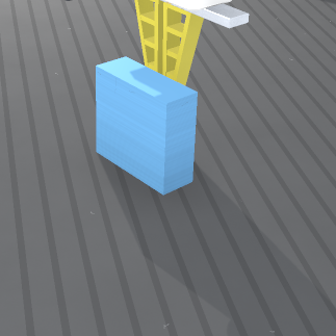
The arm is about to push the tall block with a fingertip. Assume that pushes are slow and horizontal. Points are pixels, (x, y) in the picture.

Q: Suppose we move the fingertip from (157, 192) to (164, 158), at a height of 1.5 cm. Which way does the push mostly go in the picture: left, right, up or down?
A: up

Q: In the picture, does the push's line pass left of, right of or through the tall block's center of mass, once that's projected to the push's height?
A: Right of it

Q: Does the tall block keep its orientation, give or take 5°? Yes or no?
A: No
